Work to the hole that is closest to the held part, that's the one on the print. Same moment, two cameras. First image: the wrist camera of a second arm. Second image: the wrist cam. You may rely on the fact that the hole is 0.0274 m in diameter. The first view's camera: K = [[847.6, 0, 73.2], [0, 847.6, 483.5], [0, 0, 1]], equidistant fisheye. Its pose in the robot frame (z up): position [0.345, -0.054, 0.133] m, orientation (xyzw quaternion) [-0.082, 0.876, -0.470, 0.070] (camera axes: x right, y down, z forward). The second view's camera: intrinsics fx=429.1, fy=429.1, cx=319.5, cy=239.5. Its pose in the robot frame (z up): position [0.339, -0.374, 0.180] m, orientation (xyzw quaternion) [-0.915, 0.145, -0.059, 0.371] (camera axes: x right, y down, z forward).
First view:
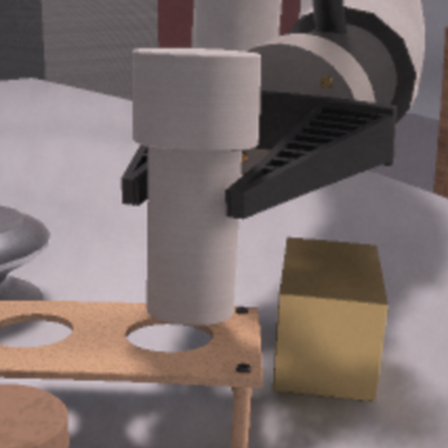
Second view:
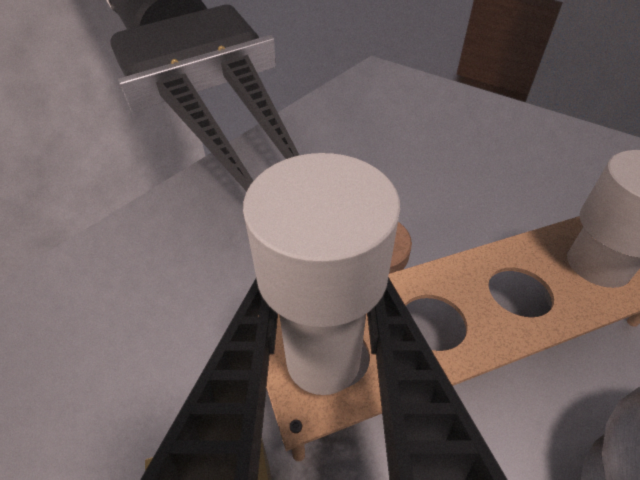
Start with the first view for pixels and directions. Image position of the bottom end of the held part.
[189, 309]
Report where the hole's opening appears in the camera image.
[169, 333]
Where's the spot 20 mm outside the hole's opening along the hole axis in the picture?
[169, 272]
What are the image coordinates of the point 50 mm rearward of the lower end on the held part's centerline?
[194, 150]
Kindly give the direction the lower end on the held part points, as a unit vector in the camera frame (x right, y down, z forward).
[0.02, 0.85, 0.53]
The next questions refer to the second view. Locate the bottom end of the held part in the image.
[323, 358]
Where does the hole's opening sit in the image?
[334, 355]
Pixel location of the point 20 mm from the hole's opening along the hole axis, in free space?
[336, 326]
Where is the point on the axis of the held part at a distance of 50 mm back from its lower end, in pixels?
[322, 276]
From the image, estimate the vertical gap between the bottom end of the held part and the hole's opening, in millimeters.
7.0 mm
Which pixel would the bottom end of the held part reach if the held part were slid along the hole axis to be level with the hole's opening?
[323, 367]
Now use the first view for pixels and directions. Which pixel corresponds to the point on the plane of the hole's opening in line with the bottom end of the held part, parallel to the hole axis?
[189, 330]
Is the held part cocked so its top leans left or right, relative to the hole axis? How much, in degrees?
right, 1 deg
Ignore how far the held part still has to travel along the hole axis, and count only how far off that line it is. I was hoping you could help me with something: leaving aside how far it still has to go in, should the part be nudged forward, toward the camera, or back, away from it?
forward
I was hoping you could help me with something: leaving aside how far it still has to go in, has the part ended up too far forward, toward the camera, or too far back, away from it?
back
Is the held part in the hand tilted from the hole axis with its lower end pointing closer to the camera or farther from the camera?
closer
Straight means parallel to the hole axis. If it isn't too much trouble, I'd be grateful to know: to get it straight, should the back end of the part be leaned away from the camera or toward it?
Toward
